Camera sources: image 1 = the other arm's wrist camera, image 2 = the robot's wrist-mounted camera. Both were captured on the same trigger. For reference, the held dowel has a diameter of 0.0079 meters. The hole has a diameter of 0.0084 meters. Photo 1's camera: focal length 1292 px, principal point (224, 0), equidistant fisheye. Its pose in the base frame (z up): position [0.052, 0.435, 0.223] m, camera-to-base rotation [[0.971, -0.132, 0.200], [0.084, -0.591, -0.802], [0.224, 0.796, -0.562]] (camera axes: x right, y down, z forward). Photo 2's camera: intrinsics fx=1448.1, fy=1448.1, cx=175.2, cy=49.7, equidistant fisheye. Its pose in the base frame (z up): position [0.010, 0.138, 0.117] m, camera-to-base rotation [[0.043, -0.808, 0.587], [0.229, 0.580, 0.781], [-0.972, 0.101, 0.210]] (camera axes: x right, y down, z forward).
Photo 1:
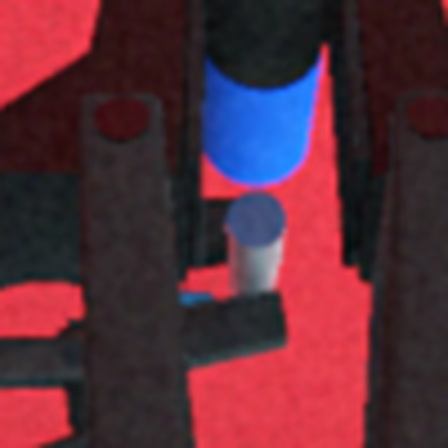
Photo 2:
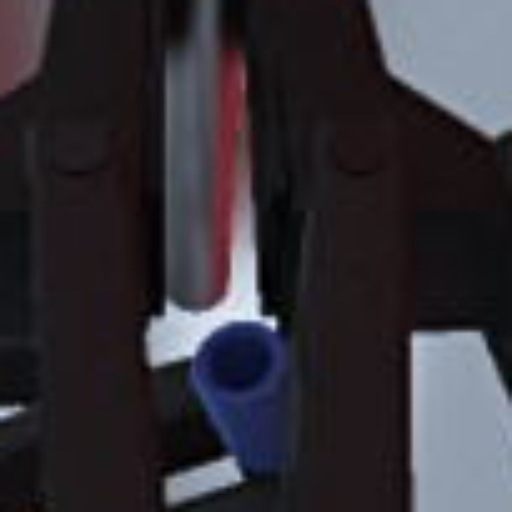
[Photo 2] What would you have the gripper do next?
Tilt the held dowel's back end 15 deg left, pivoting on its tip. Shift the held dowel 1.0 mm right and 1.3 mm to the near side. Then slide it straight in.
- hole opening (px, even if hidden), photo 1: (254, 140)
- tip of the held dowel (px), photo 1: (257, 219)
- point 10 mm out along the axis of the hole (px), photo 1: (251, 180)
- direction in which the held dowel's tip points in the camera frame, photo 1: [-0.01, -0.37, -0.93]
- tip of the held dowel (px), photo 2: (195, 284)
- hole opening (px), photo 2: (239, 362)
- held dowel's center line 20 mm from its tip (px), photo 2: (199, 175)
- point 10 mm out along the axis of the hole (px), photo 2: (223, 325)
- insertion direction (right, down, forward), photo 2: [0.23, 0.63, 0.74]
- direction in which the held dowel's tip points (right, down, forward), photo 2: [-0.01, 0.70, 0.72]
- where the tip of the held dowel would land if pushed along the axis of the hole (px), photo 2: (228, 357)
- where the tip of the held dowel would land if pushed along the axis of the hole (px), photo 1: (264, 149)

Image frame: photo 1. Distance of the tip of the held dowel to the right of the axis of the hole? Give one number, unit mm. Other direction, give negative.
1.3

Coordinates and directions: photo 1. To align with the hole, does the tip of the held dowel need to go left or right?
left
